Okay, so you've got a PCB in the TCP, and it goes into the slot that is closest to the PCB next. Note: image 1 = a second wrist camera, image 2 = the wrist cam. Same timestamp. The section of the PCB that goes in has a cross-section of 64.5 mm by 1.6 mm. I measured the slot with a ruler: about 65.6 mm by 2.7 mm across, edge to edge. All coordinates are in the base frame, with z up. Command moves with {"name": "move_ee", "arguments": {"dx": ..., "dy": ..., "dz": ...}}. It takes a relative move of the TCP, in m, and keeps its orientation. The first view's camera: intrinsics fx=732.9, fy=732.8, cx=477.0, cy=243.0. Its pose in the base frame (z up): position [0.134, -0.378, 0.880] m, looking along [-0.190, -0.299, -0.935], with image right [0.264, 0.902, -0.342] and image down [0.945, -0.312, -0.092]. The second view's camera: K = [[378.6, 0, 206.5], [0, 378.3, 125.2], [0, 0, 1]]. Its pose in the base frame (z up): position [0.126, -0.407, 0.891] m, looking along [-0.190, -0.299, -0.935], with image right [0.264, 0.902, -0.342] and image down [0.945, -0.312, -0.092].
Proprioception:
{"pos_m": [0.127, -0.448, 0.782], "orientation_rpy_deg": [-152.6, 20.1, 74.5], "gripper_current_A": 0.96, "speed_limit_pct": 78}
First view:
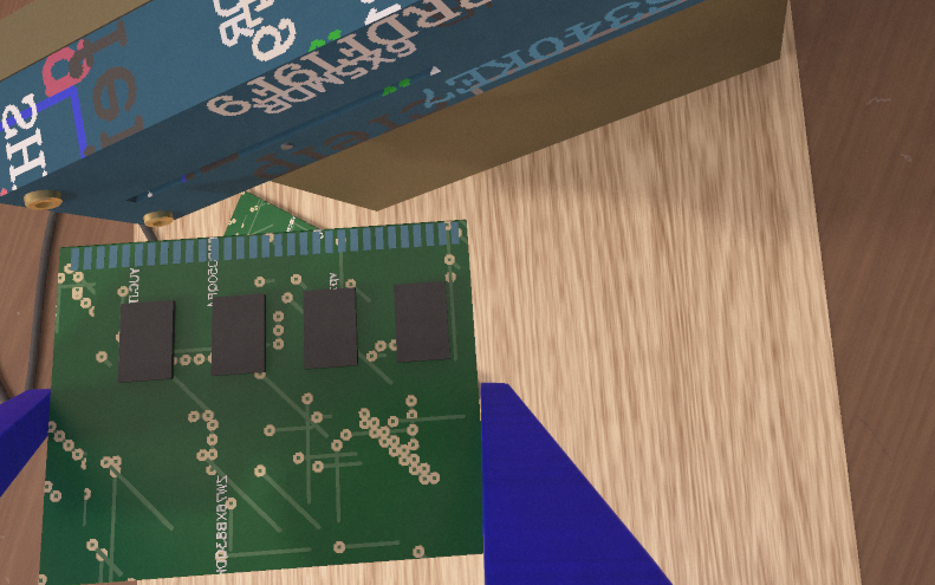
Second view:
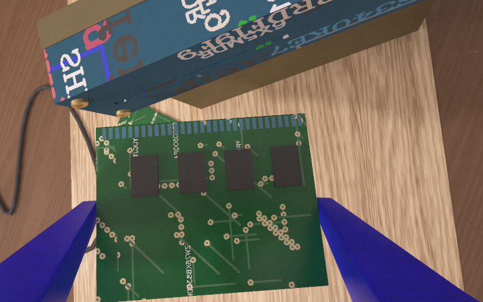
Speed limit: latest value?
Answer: 78%

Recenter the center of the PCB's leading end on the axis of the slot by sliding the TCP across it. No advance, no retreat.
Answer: {"name": "move_ee", "arguments": {"dx": 0.000, "dy": 0.000, "dz": -0.009}}
